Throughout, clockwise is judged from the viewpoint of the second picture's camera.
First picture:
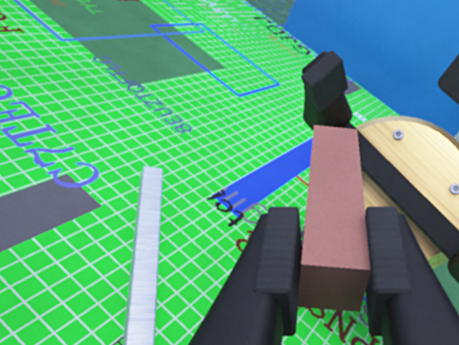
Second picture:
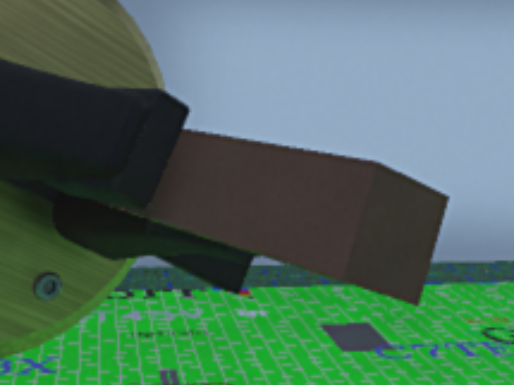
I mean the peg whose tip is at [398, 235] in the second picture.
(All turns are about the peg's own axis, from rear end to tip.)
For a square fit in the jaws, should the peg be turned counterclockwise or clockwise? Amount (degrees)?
7 degrees clockwise
